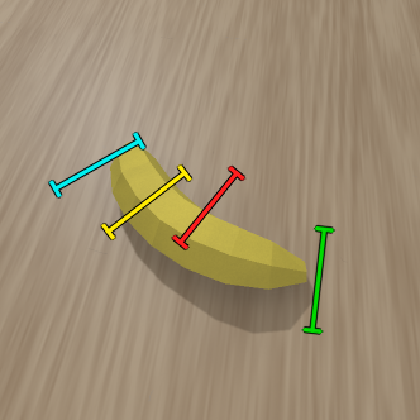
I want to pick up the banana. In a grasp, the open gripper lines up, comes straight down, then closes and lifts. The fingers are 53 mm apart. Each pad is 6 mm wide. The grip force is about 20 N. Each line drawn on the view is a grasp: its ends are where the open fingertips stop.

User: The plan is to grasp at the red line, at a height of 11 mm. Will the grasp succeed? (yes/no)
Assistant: no
